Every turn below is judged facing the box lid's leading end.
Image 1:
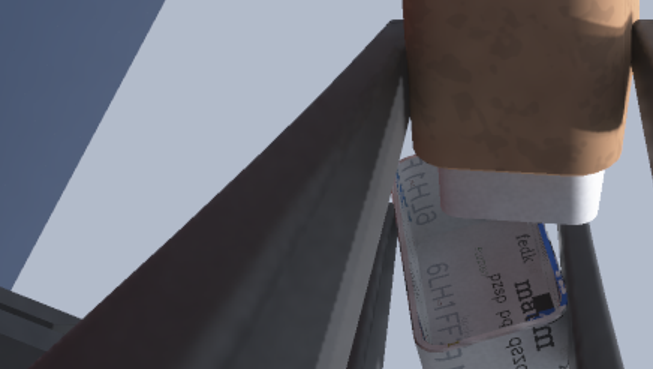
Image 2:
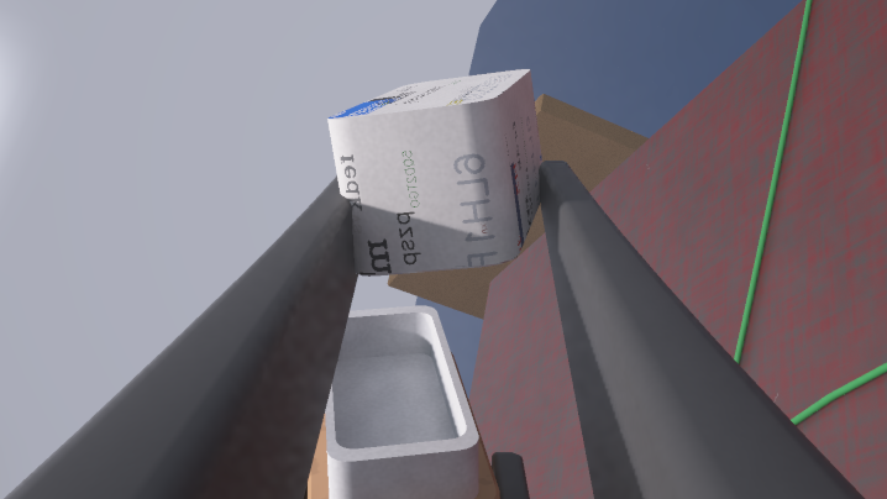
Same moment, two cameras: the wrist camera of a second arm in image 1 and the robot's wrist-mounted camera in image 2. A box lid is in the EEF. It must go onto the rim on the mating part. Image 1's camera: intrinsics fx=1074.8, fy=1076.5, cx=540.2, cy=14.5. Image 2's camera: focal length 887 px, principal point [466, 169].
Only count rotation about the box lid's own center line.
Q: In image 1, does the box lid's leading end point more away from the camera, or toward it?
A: toward

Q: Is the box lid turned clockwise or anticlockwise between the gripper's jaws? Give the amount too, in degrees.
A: anticlockwise, 10°

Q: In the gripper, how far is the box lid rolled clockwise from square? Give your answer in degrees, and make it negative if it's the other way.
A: -10
